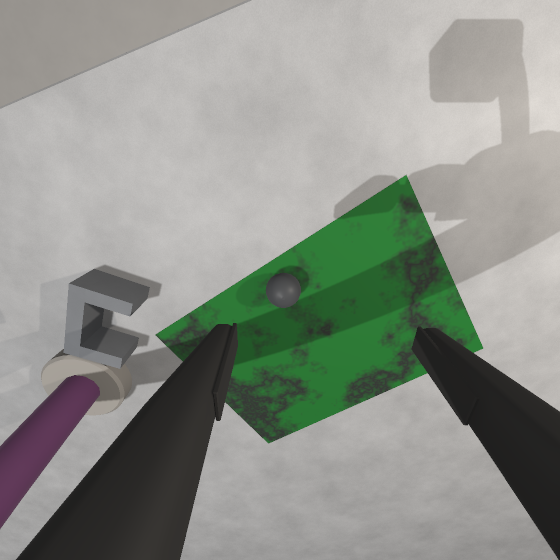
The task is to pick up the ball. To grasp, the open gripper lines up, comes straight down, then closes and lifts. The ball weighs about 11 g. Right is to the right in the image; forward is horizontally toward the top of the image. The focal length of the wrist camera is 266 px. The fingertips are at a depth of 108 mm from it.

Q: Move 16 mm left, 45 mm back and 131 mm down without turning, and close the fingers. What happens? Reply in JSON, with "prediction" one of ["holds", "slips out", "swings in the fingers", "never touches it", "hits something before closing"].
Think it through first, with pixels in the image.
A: Open fingertips: (245, 290) and (322, 292)
Their height above the table: 19 mm
Way in: clear.
The fingers overlap it by 14 mm from their tips.
Width at the pads: 31 mm
Once gripped, the pads press on it about 10° from head-on.
Weight: about 11 g
Center of mass: (283, 290), 0 mm horizontally from the middle of where it's gripped
The pads can hold that.
Answer: {"prediction": "holds"}

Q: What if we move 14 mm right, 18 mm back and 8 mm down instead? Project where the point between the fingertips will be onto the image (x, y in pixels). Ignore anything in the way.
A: (351, 358)

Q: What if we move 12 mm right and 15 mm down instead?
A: (347, 316)

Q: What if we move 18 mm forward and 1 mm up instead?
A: (329, 298)

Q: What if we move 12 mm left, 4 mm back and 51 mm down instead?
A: (292, 288)

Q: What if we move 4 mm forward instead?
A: (326, 327)

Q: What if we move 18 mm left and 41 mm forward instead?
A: (281, 238)

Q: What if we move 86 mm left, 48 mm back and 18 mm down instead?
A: (156, 388)

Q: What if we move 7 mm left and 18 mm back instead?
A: (306, 369)
